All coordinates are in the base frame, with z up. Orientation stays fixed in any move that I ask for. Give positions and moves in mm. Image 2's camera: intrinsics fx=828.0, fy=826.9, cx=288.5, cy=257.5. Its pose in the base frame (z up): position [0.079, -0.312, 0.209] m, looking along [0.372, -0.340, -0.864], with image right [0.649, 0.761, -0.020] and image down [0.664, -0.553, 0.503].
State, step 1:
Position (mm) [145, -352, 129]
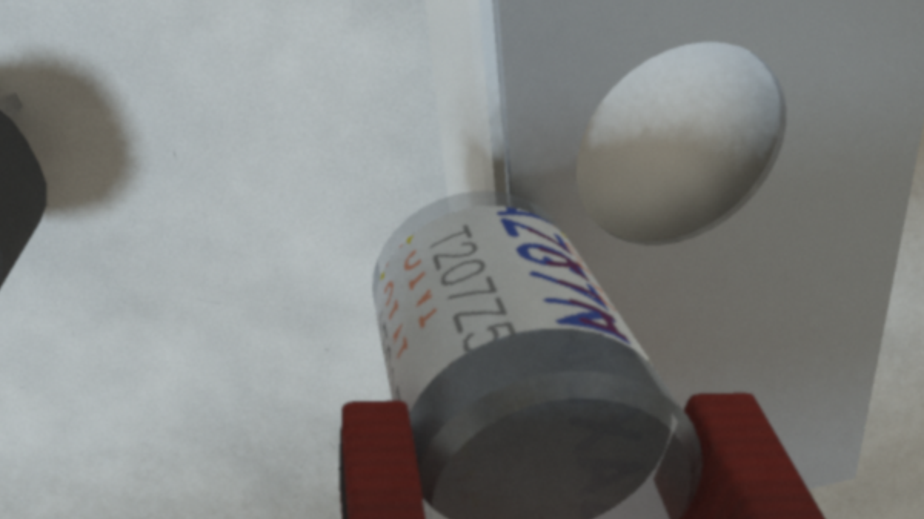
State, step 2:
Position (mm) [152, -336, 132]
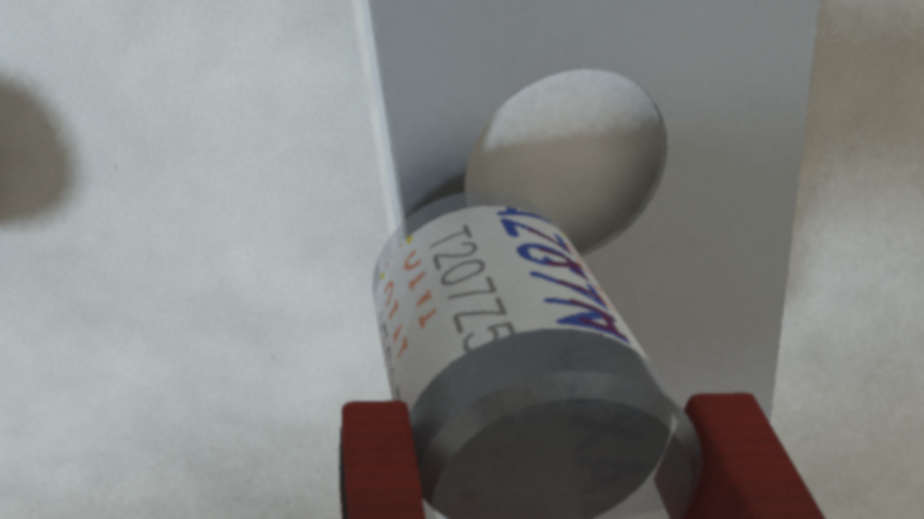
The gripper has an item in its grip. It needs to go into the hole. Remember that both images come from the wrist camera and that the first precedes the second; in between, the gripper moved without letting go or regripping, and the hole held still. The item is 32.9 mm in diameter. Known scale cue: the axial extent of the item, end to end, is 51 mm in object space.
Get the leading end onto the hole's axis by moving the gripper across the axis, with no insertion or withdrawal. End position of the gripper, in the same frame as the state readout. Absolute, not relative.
[151, -313, 129]

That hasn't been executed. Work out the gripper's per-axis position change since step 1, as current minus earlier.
[7, 16, 3]

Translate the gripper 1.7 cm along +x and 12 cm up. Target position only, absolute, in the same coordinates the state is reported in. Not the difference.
[169, -336, 252]
